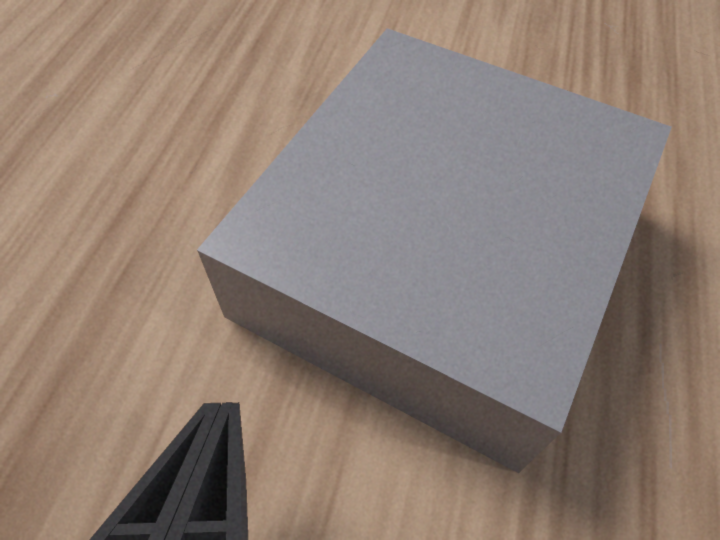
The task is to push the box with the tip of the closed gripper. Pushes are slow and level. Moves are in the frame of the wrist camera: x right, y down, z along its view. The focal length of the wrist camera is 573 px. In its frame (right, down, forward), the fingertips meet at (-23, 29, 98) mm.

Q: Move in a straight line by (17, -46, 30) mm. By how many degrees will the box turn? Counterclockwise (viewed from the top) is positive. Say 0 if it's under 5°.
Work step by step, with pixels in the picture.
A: The push goes from (225, 442) to (335, 194).
In the picture, it goes mostly up.
The center of mass is at (444, 223). Projected to the push's height, it's at (448, 206).
The push's line passes left of the center of mass.
Pushing up, left of the center of mass, turns it clockwise.
Answer: -27

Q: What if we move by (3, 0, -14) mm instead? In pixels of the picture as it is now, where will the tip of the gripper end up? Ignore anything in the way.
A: (225, 471)

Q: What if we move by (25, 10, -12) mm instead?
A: (376, 532)

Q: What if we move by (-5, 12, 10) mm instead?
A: (211, 489)
